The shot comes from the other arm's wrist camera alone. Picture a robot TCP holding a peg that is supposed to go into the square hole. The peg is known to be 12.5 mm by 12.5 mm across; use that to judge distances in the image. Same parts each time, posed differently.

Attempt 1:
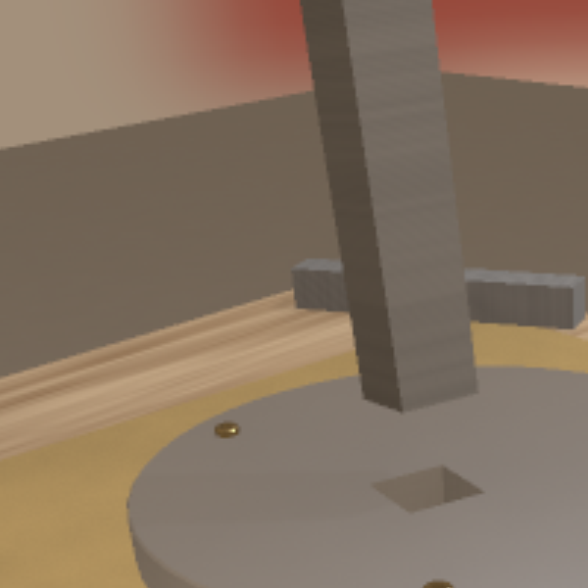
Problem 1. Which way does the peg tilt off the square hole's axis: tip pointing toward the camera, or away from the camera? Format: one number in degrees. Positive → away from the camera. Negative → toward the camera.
-6
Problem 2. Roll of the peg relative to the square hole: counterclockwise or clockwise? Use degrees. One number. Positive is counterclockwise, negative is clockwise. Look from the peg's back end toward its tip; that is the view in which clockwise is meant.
0
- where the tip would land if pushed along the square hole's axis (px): [426, 488]
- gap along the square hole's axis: 1.45 cm

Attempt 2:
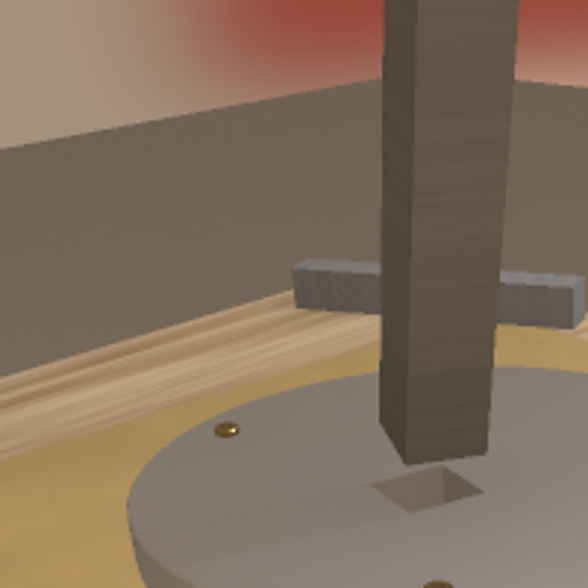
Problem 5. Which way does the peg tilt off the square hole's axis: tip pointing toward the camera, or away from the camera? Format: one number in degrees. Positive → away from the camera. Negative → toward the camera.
10
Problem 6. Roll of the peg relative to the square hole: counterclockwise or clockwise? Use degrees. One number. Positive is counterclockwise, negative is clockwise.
-11
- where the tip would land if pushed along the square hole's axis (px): [435, 491]
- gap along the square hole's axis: 0.85 cm

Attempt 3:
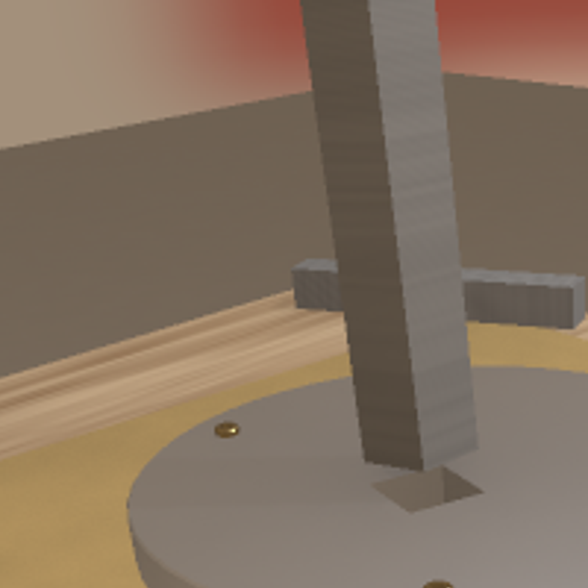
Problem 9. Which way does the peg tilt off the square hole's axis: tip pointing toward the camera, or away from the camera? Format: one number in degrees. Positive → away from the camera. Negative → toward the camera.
-6
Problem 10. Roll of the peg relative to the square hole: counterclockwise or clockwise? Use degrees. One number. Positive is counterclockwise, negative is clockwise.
19
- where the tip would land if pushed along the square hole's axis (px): [423, 476]
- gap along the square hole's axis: 0.34 cm

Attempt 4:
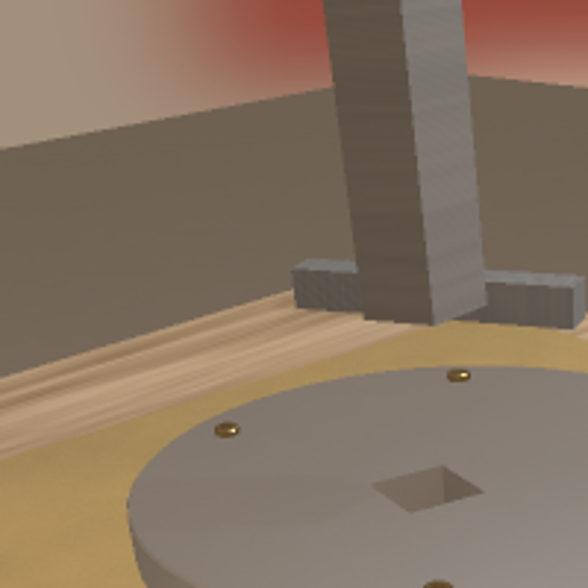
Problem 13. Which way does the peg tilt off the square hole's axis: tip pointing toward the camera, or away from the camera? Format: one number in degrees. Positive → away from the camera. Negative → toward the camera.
-4
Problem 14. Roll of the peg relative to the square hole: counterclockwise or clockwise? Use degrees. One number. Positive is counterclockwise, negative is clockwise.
24
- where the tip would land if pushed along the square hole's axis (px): [436, 487]
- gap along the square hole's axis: 2.65 cm

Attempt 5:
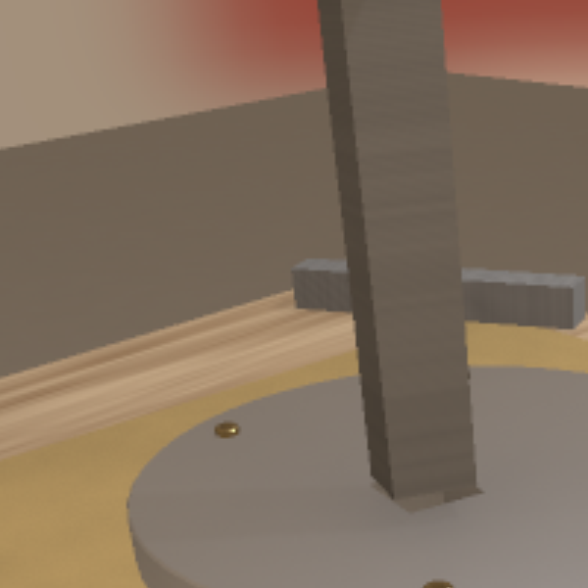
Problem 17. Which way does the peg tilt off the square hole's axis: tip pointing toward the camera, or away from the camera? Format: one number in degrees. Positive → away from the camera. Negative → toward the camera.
-5
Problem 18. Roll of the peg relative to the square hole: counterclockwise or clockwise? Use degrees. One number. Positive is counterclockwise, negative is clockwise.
-12
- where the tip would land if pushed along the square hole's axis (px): [424, 505]
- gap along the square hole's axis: 0.39 cm

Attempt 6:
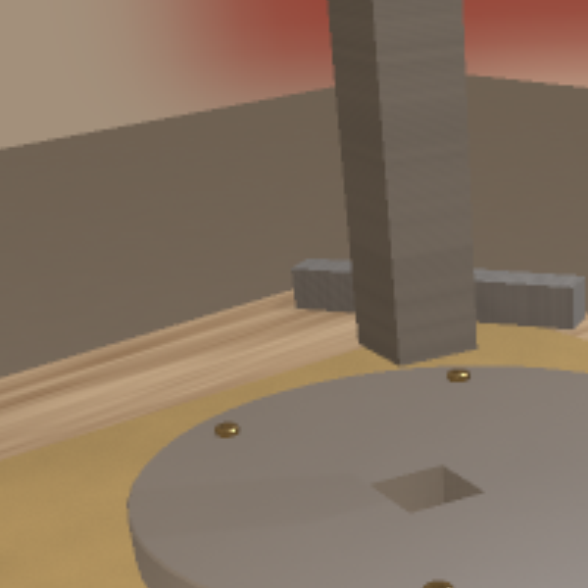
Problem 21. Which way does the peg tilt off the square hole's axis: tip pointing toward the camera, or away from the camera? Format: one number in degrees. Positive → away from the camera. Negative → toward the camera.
0
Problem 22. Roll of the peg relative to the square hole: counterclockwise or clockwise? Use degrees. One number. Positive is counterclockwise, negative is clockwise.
0
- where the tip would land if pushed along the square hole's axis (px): [426, 488]
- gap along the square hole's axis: 2.18 cm

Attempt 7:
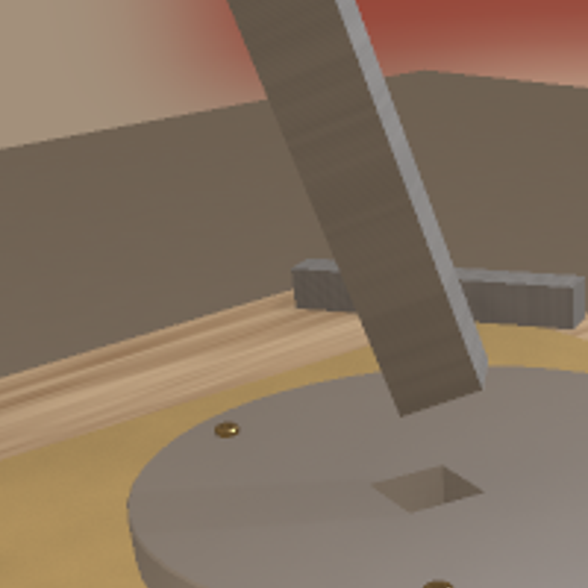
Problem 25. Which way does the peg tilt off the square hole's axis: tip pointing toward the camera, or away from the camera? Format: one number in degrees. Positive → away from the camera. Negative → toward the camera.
-2
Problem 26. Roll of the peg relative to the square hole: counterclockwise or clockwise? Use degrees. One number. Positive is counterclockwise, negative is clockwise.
-35
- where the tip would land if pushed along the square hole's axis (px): [451, 491]
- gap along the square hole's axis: 1.59 cm

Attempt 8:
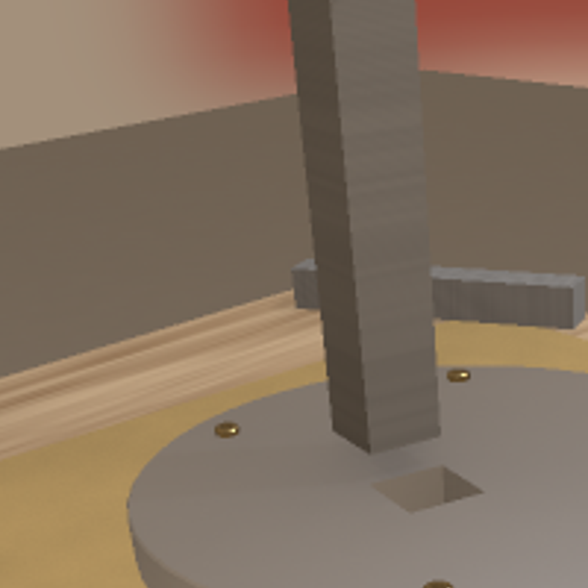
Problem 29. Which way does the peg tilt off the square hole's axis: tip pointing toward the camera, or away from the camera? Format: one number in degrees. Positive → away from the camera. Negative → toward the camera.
0
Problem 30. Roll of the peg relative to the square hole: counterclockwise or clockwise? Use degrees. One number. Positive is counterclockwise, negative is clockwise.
1
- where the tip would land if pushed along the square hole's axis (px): [388, 459]
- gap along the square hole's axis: 0.42 cm
